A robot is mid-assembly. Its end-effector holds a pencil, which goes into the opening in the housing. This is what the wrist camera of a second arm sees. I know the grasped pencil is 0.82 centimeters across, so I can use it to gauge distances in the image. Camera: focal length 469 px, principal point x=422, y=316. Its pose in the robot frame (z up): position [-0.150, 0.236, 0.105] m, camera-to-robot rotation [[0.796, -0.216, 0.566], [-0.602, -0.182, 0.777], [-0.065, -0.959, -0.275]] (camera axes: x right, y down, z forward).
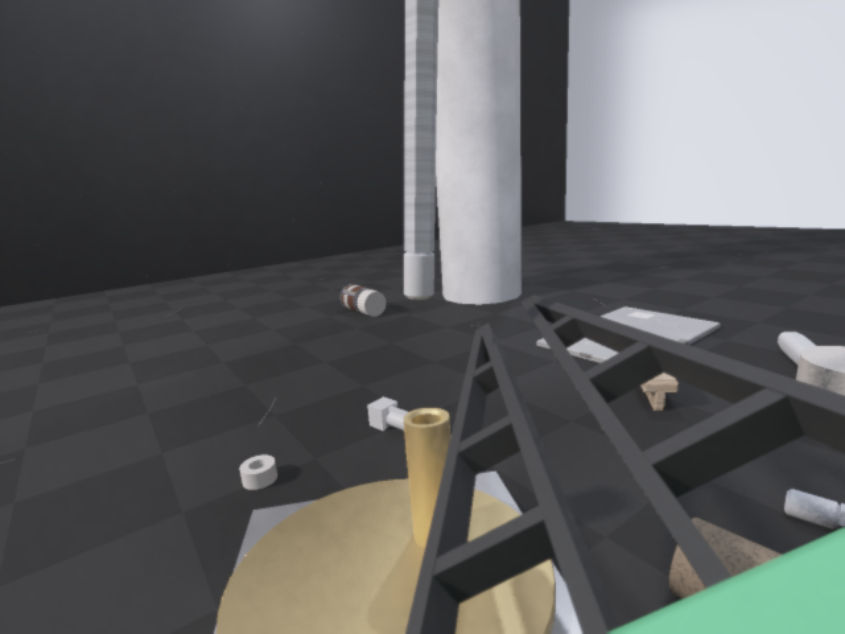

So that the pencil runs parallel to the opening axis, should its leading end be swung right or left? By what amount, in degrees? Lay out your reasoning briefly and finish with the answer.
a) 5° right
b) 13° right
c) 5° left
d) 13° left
Leading end at x=418, y=297
50 mm back along its center line: x=421, y=100
If it were straight, that would be at x=403, y=103
The difference has a component of 17.7 px right
At about 3.97 px/mm, that's 17.7 / 3.97 = 4.5 mm
Its back end leans asin(4.5 / 50) = 5° that way, so its leading end points left
So: a
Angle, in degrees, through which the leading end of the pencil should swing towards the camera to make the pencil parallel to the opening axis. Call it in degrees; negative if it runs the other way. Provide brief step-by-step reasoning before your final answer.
If it were straight, the pencil would be seen about 81° from end-on
It's seen about 79° from end-on
Its back end leans 81 - 79 = 2° closer to the camera, so its leading end points farther from the camera
So: 2
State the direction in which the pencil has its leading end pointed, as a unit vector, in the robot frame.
[-0.08, 0.02, -1.00]
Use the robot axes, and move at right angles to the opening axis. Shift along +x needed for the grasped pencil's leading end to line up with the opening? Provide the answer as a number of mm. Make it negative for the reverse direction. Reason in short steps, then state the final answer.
Move right ≈ -0.7 mm, along [0.81, -0.58, 0.01]
Move farther from the camera ≈ -2.7 mm, along [0.58, 0.81, -0.08]
x: -0.7 × 0.81 + -2.7 × 0.58 = -2.1 mm
So: -2.1
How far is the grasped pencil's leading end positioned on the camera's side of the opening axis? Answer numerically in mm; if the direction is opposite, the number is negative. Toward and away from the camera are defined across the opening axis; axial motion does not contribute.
-2.7
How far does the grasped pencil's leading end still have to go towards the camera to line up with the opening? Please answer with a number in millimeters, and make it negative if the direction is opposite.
2.7
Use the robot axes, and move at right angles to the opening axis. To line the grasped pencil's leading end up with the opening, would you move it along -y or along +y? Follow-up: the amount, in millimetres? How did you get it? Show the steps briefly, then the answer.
Move right ≈ -0.7 mm, along [0.81, -0.58, 0.01]
Move farther from the camera ≈ -2.7 mm, along [0.58, 0.81, -0.08]
y: -0.7 × -0.58 + -2.7 × 0.81 = -1.8 mm
So: 1.8 mm -y
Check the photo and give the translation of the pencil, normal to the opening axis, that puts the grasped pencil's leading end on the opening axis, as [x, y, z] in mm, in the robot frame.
[-2.1, -1.8, 0.2]
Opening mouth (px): x=426, y=417
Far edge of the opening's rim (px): x=425, y=410
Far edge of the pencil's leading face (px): x=418, y=295
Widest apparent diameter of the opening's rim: 30 px
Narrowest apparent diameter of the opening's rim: 12 px
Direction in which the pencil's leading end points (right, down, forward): [-0.01, 0.97, 0.24]
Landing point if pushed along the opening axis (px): x=428, y=413
